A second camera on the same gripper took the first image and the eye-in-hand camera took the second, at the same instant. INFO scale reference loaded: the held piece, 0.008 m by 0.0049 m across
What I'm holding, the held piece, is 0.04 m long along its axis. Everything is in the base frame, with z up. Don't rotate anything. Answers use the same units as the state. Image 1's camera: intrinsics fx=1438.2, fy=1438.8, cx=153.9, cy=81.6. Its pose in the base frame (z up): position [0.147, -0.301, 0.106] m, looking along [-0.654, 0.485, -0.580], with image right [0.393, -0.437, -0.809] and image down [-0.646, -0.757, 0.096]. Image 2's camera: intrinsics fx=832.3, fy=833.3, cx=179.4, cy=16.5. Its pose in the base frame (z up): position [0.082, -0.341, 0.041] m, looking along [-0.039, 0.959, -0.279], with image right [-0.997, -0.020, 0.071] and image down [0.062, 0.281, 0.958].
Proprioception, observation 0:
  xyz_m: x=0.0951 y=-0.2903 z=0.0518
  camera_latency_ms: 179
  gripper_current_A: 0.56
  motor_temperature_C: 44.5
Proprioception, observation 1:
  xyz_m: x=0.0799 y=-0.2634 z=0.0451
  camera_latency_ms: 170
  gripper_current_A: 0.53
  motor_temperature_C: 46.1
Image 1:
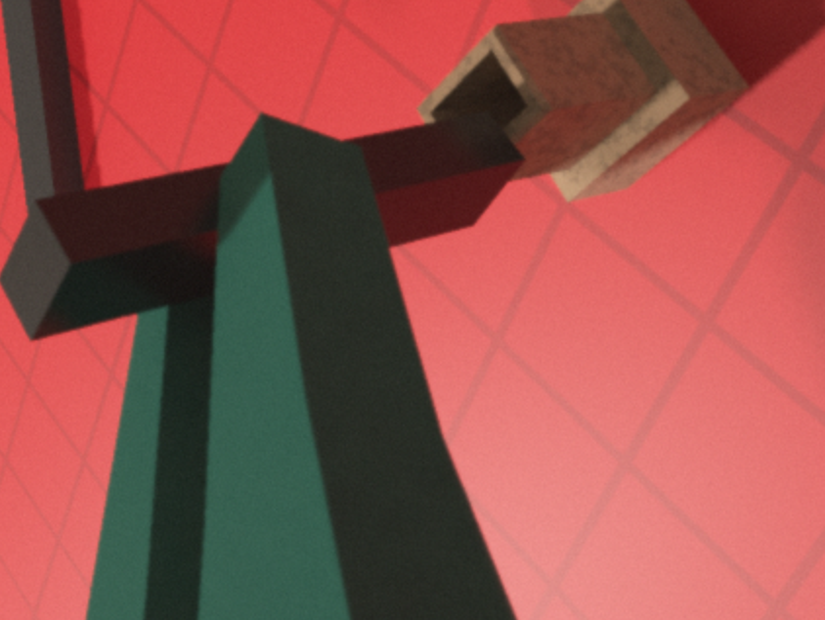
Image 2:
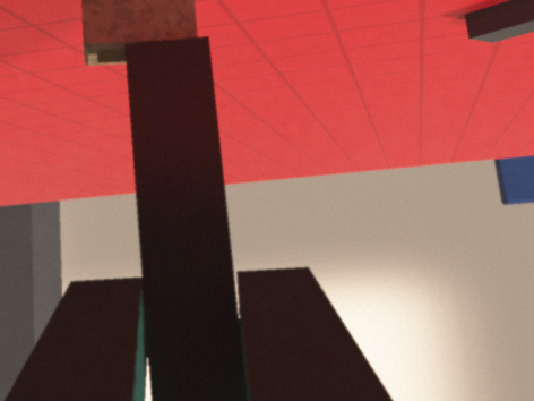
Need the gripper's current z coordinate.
0.0451 m

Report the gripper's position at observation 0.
x=0.0951 y=-0.2903 z=0.0518

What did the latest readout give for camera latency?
170 ms

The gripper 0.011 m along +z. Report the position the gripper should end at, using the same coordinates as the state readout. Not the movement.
x=0.0799 y=-0.2634 z=0.0561

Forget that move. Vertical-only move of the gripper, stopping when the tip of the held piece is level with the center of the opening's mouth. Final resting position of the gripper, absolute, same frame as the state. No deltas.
x=0.0799 y=-0.2634 z=0.0448
